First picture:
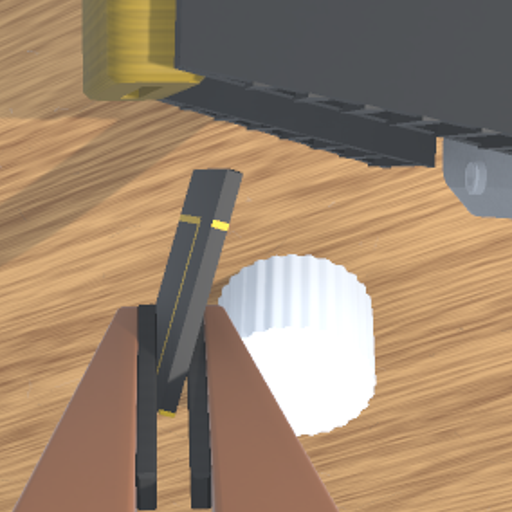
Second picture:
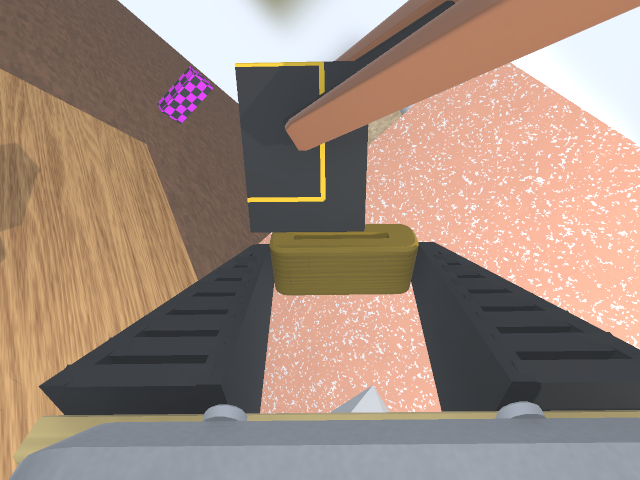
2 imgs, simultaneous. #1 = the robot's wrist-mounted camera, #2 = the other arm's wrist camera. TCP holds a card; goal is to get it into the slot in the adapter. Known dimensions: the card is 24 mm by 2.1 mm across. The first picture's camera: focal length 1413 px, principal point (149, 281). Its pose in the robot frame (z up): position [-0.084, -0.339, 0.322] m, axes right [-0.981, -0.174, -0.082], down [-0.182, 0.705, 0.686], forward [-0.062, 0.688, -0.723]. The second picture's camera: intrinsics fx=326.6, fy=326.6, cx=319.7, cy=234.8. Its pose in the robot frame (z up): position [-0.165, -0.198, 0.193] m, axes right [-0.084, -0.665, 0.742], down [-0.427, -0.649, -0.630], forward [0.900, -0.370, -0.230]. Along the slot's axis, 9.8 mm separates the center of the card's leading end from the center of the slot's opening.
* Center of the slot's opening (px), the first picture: (140, 92)
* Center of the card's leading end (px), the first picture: (217, 170)
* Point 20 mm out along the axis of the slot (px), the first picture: (142, 251)
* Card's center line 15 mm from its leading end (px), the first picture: (186, 279)
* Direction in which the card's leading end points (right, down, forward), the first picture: [0.27, -0.96, -0.03]
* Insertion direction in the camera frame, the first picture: [-0.01, -1.00, -0.07]
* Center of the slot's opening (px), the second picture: (341, 235)
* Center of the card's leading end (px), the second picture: (307, 230)
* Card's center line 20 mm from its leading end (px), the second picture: (304, 132)
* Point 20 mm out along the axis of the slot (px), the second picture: (343, 163)
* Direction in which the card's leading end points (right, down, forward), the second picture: [0.01, 0.94, 0.35]
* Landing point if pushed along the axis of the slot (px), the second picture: (309, 265)
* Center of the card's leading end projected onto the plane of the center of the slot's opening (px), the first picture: (216, 96)

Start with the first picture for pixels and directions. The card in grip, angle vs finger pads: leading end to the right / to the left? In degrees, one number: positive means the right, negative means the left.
17

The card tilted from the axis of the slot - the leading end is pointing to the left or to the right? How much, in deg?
Right, 16°

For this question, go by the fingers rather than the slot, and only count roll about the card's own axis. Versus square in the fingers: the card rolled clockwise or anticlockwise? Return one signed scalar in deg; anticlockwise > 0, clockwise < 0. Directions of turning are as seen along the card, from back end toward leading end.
-10

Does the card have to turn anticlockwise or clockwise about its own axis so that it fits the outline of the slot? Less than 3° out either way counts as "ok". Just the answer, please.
ok

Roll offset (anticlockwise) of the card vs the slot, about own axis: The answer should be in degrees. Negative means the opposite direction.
-1

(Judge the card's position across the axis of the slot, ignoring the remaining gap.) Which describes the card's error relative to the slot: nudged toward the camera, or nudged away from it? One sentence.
It's nudged away from the camera.

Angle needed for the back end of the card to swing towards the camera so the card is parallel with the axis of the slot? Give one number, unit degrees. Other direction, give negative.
-3

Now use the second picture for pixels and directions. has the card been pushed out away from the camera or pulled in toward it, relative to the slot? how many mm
pulled in toward the camera, 11 mm

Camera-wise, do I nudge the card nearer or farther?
farther
